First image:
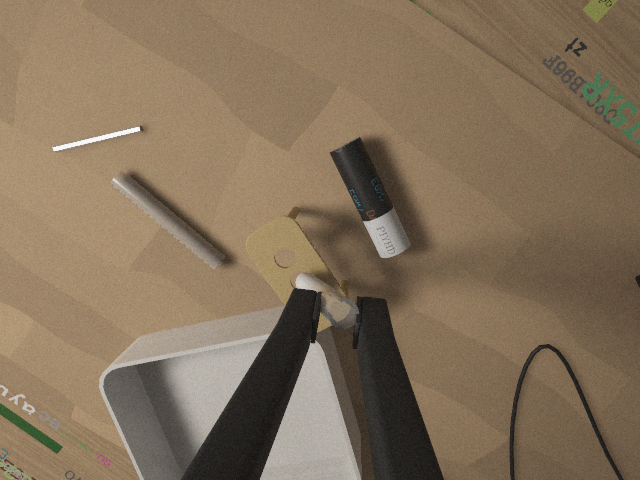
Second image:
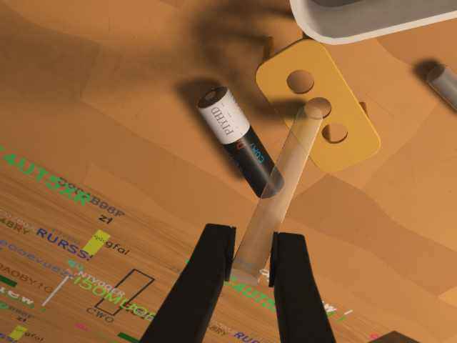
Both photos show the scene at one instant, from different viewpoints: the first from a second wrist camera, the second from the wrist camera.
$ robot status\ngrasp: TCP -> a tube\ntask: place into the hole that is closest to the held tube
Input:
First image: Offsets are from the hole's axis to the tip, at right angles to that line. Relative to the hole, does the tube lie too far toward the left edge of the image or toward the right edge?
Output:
It lies too far toward the right edge.
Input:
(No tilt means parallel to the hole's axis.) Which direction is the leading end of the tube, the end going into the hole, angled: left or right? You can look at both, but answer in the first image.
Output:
left
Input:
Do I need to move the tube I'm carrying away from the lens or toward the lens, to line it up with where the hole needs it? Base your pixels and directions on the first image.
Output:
I need to move it away from the lens.
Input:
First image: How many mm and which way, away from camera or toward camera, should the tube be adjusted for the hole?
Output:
1 mm away from the camera.
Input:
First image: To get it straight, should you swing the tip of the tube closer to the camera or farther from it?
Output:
closer
